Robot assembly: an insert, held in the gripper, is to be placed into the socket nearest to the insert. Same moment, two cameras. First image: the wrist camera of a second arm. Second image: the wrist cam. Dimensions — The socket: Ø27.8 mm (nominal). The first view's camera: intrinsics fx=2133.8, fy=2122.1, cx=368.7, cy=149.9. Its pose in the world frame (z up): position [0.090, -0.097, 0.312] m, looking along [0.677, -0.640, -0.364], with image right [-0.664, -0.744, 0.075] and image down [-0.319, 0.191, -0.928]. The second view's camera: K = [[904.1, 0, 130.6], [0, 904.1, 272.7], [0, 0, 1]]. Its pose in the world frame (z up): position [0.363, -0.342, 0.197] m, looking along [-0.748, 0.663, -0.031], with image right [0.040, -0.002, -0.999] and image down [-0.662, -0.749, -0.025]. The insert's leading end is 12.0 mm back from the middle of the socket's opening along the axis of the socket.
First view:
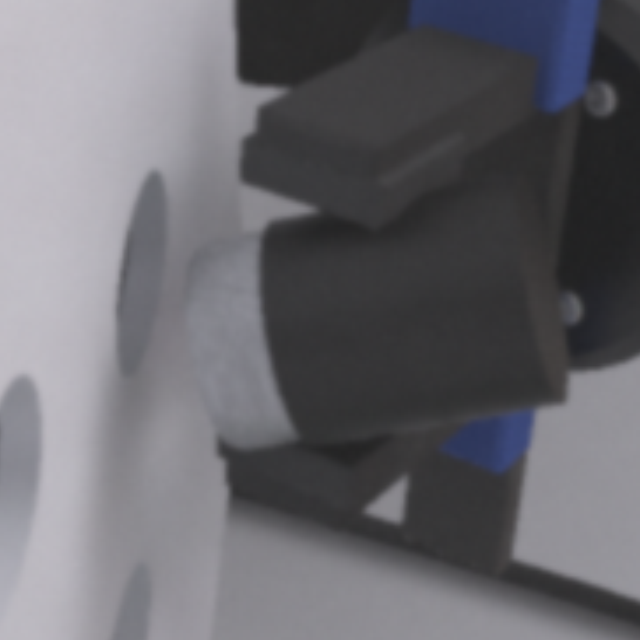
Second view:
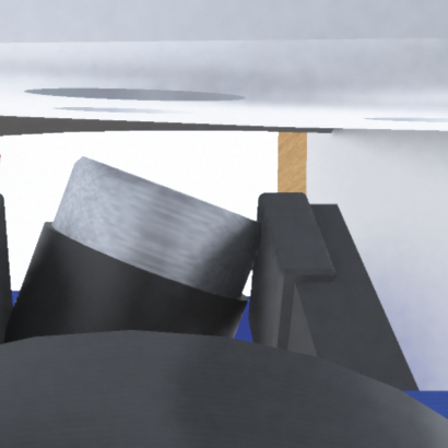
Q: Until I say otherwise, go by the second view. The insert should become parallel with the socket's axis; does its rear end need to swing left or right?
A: right
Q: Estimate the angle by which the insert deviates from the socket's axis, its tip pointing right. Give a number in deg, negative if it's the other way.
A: 19
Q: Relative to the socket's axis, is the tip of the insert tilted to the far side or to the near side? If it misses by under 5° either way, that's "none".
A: none
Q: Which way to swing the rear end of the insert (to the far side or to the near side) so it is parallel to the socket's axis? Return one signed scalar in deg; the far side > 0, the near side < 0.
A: 2
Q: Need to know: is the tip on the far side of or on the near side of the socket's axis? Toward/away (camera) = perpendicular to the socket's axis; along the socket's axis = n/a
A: far side
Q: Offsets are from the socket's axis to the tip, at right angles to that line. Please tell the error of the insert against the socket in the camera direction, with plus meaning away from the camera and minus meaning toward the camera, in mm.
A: +6.9 mm
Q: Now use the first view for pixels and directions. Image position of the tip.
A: (219, 346)
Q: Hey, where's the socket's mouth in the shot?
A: (142, 273)
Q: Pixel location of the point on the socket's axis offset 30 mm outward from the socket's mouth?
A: (369, 302)
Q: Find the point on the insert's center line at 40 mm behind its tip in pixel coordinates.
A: (524, 290)
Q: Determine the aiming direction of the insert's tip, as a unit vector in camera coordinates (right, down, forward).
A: [-0.96, 0.19, 0.20]
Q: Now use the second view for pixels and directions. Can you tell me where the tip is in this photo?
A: (173, 189)
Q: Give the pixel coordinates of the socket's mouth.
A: (135, 95)
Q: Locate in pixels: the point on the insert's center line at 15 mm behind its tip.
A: (133, 293)
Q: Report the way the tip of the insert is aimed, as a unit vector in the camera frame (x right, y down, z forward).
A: [0.35, -0.93, -0.11]
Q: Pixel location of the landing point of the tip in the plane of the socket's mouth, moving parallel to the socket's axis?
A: (176, 99)
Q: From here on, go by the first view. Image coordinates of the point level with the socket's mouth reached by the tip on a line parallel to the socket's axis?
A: (128, 334)
